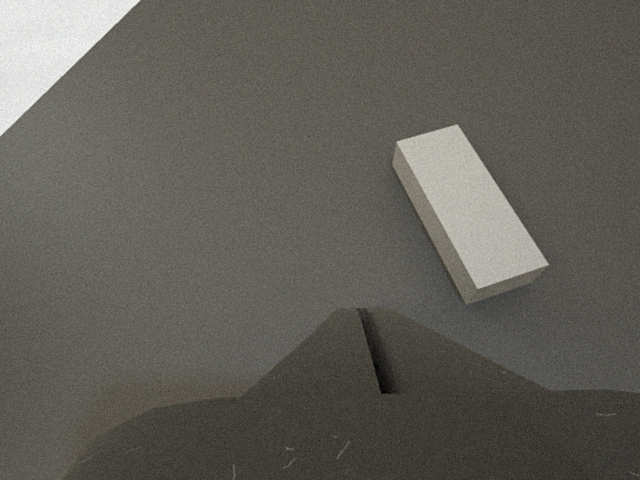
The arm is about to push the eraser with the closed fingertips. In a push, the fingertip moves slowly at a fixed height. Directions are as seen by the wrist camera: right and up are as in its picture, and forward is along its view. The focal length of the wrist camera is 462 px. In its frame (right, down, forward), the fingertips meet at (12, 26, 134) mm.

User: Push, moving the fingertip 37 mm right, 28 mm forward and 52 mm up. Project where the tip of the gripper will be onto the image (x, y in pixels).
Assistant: (459, 164)

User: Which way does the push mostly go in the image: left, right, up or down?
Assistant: up

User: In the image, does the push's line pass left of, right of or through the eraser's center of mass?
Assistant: Left of it

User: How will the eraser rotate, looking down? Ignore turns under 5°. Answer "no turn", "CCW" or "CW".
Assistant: CW

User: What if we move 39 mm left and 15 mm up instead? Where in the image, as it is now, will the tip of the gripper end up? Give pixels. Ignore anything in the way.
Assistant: (226, 276)
